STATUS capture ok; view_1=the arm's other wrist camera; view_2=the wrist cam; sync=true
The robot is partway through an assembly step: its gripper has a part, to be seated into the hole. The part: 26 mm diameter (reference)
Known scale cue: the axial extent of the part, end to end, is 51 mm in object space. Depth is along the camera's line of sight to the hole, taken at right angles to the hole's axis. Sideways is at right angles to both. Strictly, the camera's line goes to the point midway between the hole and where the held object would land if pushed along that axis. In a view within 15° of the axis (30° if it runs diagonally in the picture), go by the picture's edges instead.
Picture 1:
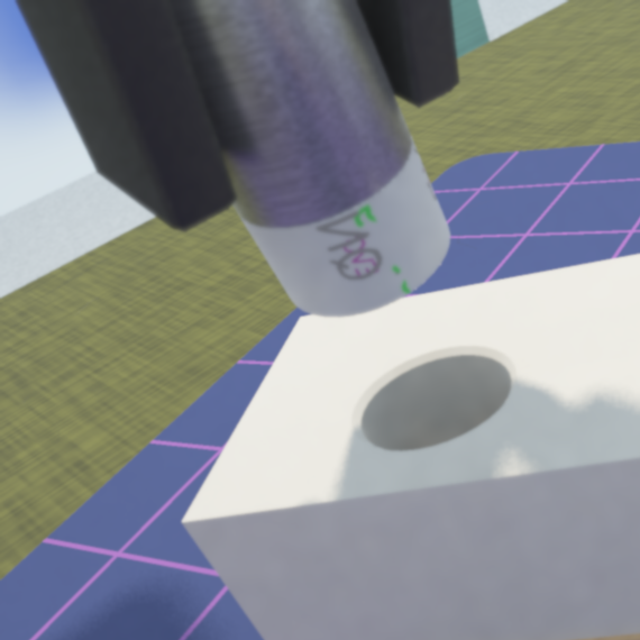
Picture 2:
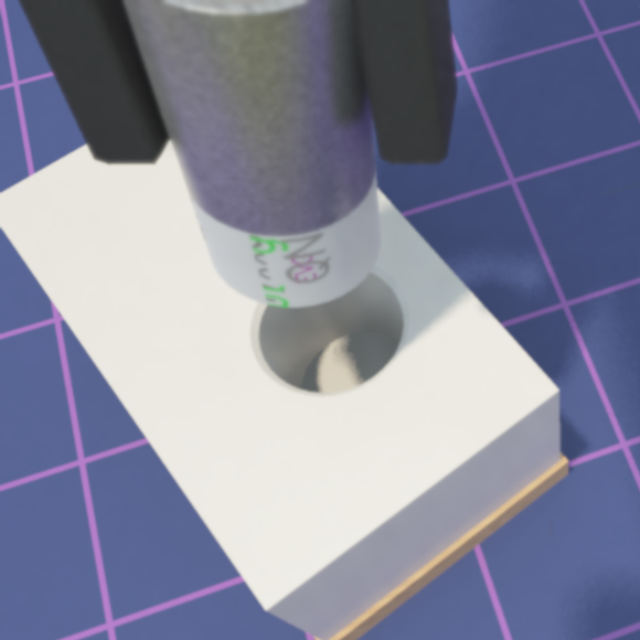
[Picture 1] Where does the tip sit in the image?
(369, 260)
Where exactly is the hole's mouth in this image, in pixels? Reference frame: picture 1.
(433, 394)
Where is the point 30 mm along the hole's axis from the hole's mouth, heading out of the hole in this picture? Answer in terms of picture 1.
(368, 236)
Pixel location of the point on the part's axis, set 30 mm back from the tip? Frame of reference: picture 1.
(275, 75)
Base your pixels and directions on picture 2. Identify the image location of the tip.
(296, 241)
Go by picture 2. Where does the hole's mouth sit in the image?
(329, 324)
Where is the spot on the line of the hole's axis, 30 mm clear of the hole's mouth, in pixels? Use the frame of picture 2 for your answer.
(280, 230)
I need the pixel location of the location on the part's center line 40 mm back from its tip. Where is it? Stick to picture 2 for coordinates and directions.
(251, 14)
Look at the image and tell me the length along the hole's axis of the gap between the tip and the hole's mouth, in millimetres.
27 mm
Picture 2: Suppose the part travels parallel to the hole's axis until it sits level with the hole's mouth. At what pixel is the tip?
(337, 323)
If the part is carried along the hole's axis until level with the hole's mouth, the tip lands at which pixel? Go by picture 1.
(427, 399)
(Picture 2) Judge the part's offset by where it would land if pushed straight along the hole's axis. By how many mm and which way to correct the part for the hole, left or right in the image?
1 mm left
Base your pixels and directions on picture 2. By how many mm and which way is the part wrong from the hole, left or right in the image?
1 mm right
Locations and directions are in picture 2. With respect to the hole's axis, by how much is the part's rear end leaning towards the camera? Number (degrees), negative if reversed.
-2.7
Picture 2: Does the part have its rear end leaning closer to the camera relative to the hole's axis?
no
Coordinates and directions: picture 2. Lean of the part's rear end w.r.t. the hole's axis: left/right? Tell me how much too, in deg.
right, 10.4°
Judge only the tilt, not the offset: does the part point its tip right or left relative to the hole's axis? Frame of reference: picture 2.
left
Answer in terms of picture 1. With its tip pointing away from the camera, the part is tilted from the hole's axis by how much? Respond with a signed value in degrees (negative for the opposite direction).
+10.1
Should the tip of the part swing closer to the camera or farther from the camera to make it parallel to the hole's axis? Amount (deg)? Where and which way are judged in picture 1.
closer, 10.1°
